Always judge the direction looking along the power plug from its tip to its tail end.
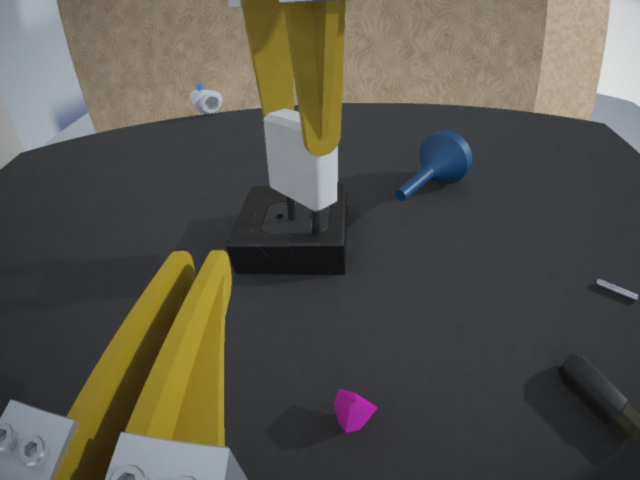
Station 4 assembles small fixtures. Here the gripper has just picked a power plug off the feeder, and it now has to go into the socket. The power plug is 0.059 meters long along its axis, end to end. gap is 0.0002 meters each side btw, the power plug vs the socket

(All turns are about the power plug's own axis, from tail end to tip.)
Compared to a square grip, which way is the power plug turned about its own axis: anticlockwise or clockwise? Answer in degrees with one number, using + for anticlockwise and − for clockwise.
-13
